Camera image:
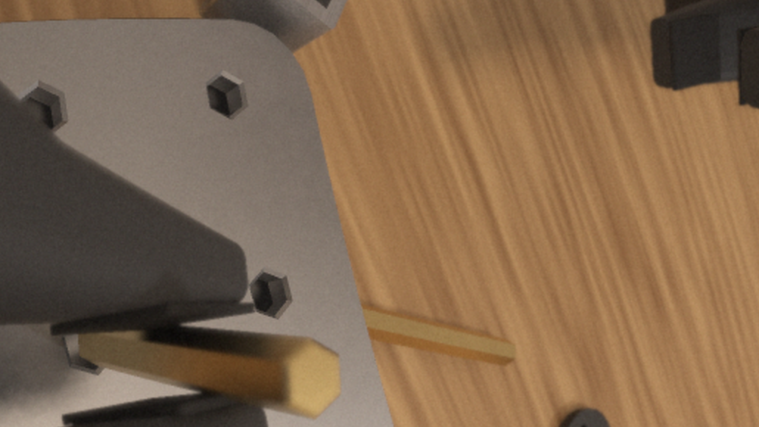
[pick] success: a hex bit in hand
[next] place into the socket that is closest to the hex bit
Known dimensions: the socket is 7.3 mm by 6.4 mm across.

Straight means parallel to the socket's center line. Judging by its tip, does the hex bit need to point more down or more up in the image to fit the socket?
down
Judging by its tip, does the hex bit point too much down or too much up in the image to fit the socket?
up
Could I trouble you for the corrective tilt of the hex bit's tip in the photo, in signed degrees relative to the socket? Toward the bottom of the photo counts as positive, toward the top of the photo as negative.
+8°
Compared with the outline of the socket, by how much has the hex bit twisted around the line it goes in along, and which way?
Clockwise, 9°.
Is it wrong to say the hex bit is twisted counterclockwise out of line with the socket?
Yes
